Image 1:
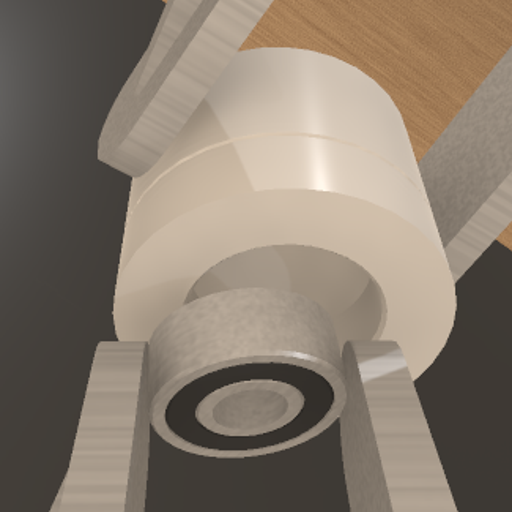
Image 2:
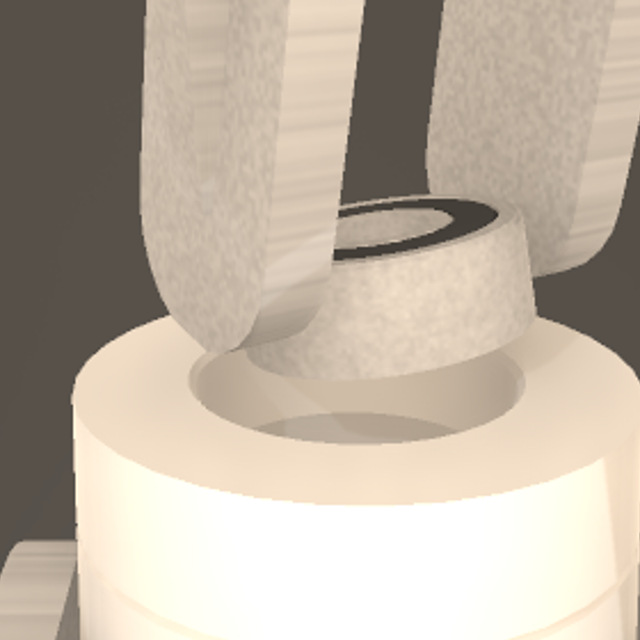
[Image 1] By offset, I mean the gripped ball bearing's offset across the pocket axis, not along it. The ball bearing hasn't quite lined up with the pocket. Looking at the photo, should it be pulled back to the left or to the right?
It should be pulled back to the right.
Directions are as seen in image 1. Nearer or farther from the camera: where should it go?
nearer
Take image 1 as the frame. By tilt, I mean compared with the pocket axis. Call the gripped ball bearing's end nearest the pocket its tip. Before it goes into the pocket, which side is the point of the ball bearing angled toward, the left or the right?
It's angled toward the left.
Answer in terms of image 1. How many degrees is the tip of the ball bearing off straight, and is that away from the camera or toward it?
7°, toward the camera
